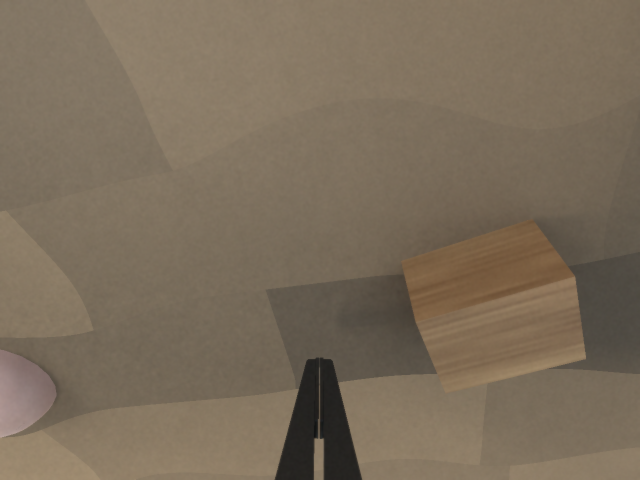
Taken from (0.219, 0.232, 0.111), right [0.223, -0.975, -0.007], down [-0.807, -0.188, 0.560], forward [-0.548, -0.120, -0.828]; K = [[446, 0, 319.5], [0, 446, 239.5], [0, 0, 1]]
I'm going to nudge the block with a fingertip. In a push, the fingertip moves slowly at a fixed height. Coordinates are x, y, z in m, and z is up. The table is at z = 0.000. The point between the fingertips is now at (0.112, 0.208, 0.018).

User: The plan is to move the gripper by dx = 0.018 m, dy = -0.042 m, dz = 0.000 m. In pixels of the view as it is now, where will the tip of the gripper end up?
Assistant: (469, 347)

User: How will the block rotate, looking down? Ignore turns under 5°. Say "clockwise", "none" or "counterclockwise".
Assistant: counterclockwise

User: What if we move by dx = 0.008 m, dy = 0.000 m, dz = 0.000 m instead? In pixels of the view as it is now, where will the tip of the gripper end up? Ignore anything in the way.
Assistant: (325, 349)

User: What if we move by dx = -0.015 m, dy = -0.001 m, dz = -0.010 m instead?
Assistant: (311, 372)
